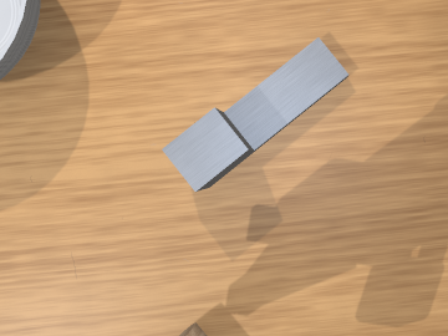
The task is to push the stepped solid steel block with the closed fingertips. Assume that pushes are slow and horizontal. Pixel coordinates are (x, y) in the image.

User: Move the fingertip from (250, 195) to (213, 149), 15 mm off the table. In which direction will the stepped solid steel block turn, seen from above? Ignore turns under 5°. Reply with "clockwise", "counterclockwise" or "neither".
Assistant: clockwise
